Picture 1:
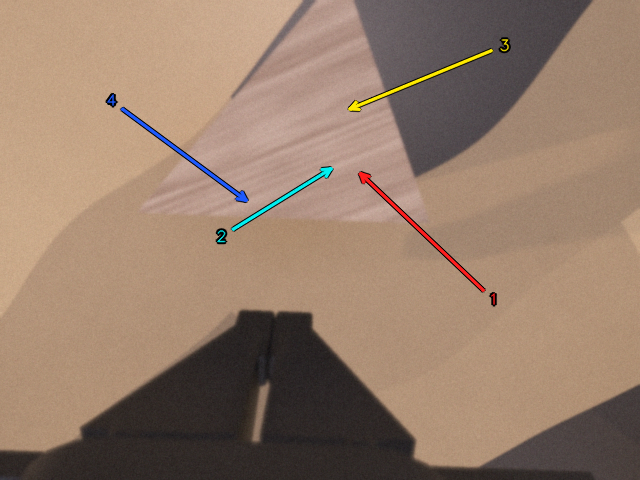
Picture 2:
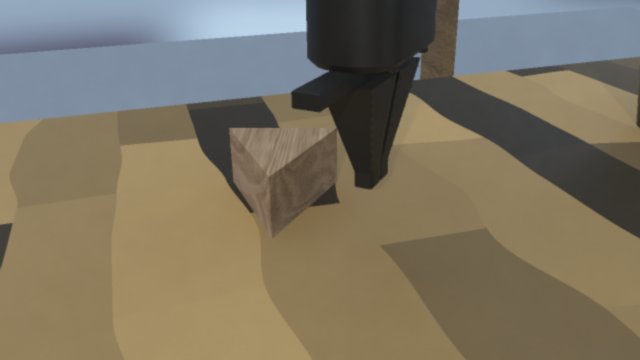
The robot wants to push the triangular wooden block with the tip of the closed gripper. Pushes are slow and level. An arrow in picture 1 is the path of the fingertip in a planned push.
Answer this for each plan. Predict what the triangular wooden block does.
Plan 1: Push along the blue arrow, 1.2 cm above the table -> It slides, and turns counterclockwise by about 45° (seen from above).
